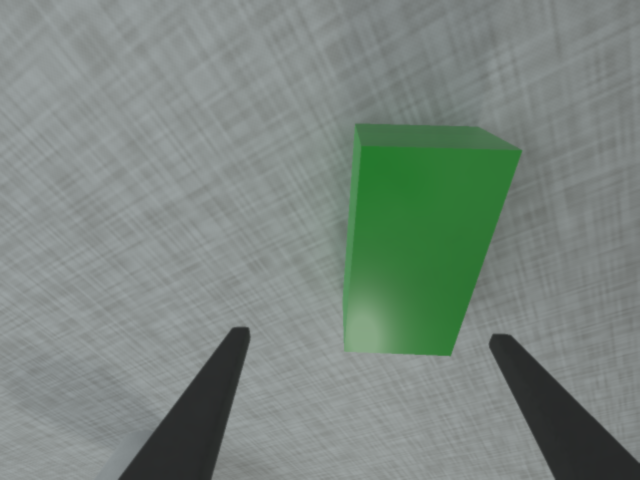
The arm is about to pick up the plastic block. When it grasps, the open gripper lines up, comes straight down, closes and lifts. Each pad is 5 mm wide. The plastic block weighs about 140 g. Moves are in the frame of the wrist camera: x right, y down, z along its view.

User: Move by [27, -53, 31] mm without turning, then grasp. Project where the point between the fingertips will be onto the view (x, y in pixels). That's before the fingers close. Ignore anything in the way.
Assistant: [429, 162]

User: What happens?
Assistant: It's held firmly, and lifts cleanly.

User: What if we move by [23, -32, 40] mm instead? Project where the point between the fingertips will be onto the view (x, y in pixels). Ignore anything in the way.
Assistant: [413, 221]

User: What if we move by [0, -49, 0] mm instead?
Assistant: [368, 146]

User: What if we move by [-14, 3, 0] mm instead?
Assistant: [312, 348]

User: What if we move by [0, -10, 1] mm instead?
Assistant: [367, 294]
